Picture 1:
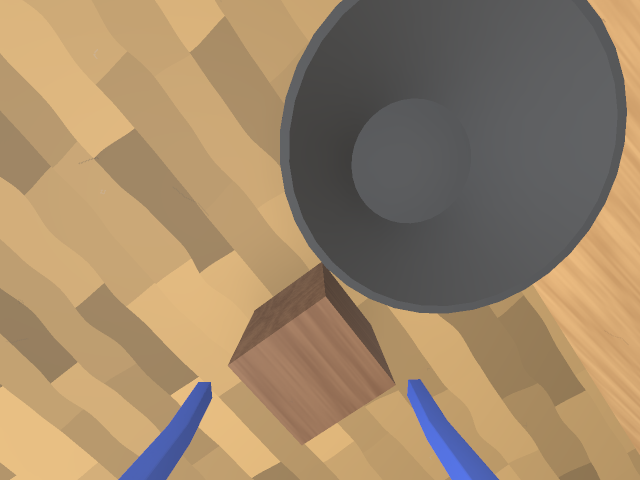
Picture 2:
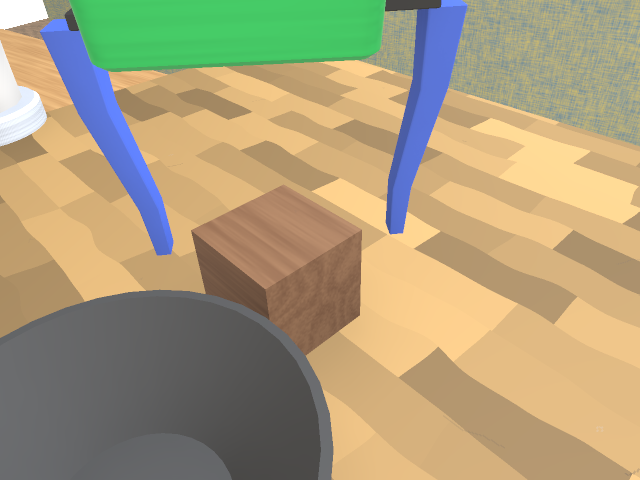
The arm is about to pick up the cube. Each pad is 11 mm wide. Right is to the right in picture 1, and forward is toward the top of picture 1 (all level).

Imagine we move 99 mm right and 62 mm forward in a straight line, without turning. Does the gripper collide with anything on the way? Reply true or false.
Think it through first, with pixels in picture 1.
Path of the gripper's tip: (310, 388) to (502, 279)
Height above the table: 24 mm to 24 mm
After 34 mm, a finger hits the cube at (262, 351).
Answer: true
